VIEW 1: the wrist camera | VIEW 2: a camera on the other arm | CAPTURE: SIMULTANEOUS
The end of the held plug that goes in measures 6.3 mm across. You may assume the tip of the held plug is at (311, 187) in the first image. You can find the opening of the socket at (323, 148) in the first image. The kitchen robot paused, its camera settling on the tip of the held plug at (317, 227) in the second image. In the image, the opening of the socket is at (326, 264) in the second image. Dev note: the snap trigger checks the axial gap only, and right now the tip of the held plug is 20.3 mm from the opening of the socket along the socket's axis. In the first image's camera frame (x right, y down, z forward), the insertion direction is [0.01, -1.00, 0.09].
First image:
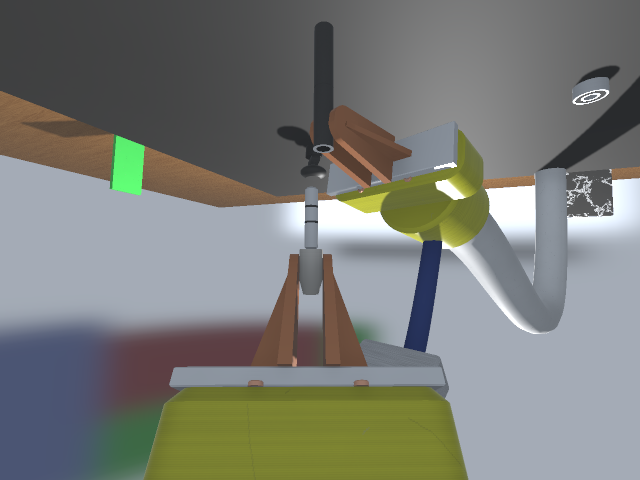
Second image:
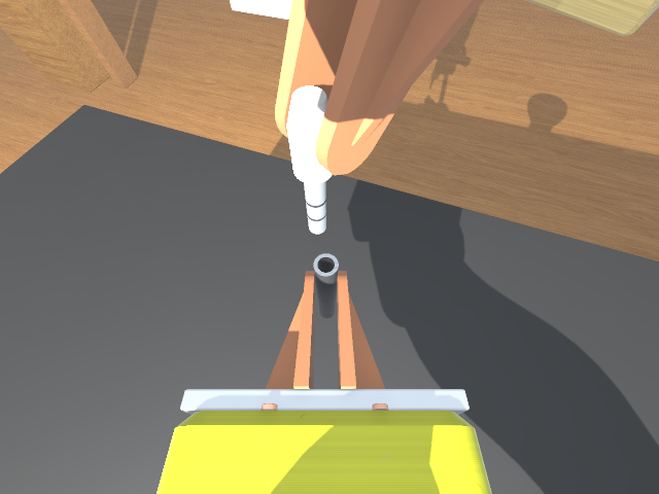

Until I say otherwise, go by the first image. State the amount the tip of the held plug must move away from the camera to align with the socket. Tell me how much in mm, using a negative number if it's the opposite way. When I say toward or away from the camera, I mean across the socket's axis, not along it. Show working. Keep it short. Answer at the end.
The first image: leading end at (311, 187), socket at (323, 148)
The second image: leading end at (317, 227), socket at (326, 264)
Let g be the gap along the axis, d the offset away from the first image's camera, and s the offset to the right in the first image
s ≈ -5.6 mm
In the first image it looks 18.1 mm out along the axis: 0.92 g + 0.39 d + 0.01 s = 18.1
In the second image it looks 13.3 mm out along the axis: 0.43 g - 0.6 d - 0.67 s = 13.3
Solving: g = 20.3 mm, d = -1.4 mm
Final answer: 1.4
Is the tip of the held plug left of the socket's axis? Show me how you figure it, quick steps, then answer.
Leading end at (311, 187), socket at (323, 148)
Gap along the axis ≈ 20.3 mm
Pushed straight in, it lands at (312, 147)
Its miss has a component of 11.4 px left
Scale that way ≈ 2.02 px/mm
Offset = 11.4 / 2.02 = 5.6 mm
Final answer: yes
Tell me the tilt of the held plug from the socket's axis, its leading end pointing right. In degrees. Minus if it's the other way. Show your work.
Leading end at (311, 187)
50 mm back along its center line: (310, 291)
If it were straight, that would be at (310, 291)
The difference has a component of 0.0 px left
At about 2.13 px/mm, that's 0.0 / 2.13 = 0.0 mm
Its rear end leans asin(0.0 / 50) = 0° that way
Final answer: 0
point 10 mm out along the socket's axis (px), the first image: (323, 168)
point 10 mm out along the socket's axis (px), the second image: (325, 253)
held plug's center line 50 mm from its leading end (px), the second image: (309, 100)
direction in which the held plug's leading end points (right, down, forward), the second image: [0.00, 0.48, 0.88]
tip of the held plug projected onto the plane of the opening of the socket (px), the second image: (319, 253)
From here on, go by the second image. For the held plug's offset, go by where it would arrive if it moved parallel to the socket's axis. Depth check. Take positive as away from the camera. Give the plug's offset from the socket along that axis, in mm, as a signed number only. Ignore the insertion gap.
+5.2
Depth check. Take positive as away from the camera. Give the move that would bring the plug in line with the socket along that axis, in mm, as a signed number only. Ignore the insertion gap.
-5.2
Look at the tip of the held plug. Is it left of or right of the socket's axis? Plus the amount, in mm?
left, 2.6 mm
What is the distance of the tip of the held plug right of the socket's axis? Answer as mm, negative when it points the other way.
-2.6
